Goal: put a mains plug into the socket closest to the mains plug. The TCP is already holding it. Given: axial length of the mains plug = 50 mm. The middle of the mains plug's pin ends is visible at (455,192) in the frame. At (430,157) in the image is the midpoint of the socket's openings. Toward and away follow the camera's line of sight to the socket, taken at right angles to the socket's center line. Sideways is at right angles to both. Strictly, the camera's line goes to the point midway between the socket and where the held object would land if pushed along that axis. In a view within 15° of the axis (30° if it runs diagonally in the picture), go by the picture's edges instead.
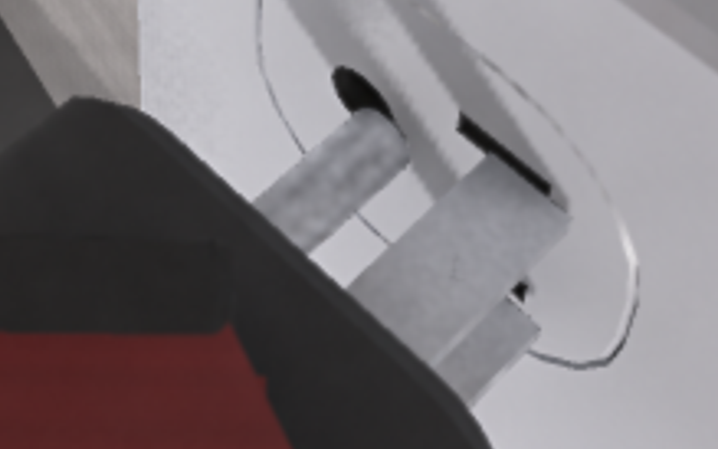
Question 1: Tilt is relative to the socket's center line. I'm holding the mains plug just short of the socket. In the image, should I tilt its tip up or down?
Up

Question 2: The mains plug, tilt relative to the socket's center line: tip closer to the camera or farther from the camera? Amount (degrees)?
Farther, 3.4°

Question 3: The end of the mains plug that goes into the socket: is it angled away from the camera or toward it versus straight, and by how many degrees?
Away from the camera, 3.4°

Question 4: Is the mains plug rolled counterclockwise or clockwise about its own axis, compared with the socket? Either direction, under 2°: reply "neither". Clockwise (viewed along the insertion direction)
neither
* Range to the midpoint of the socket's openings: 13.9 cm

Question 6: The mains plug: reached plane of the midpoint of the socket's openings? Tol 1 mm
Yes
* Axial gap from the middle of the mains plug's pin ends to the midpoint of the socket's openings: 0.6 mm
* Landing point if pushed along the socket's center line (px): (461,186)
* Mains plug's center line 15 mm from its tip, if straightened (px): (297,350)
